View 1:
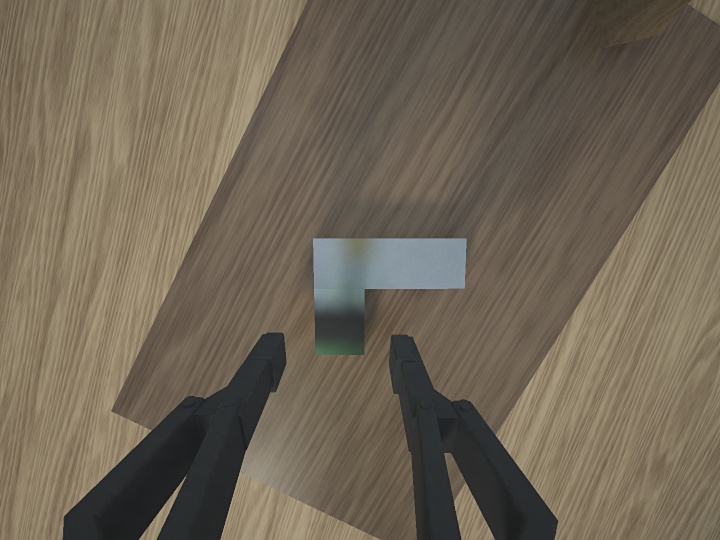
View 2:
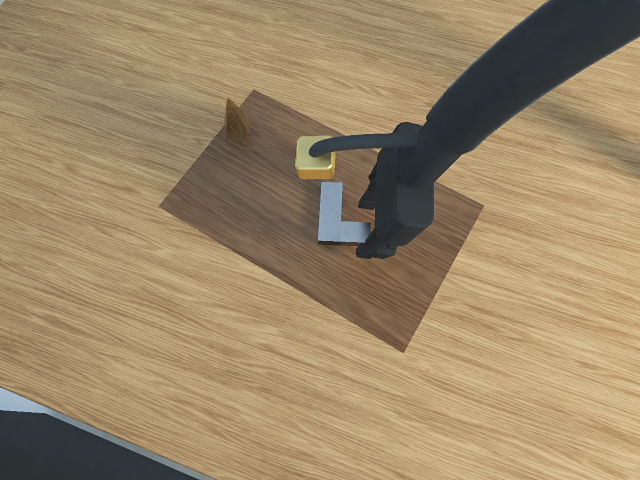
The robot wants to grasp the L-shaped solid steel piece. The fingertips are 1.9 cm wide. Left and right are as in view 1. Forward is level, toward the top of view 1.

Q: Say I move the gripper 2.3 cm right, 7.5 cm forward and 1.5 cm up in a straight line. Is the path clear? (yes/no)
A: yes
